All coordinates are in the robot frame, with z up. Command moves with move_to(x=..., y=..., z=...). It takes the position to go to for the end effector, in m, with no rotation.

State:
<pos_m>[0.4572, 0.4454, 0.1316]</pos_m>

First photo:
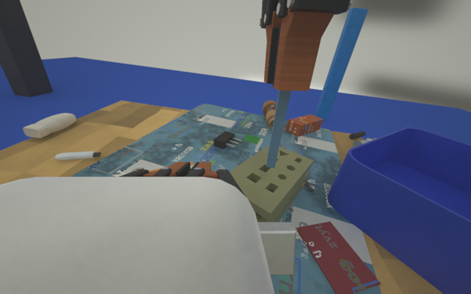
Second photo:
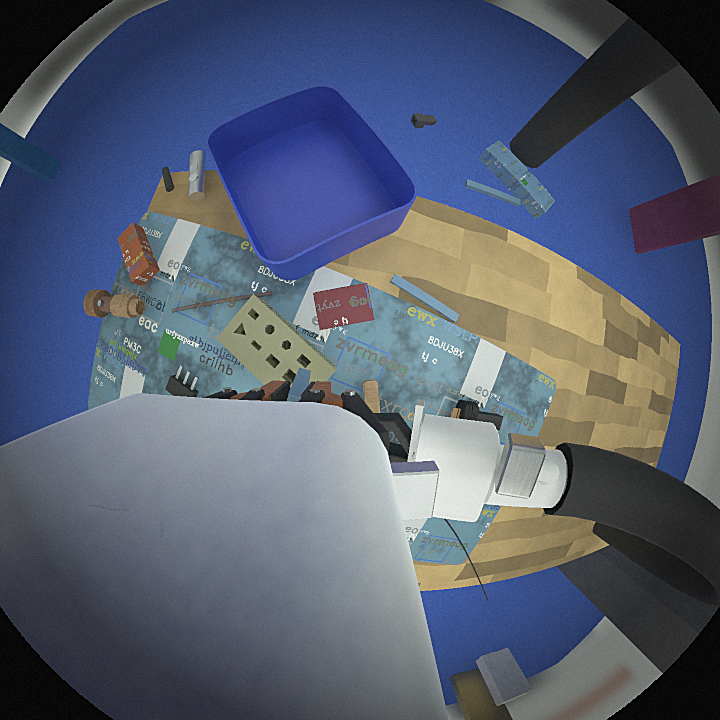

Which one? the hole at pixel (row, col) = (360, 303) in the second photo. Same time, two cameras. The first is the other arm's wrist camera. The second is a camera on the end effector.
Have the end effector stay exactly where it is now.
move_to(x=0.4572, y=0.4454, z=0.1316)
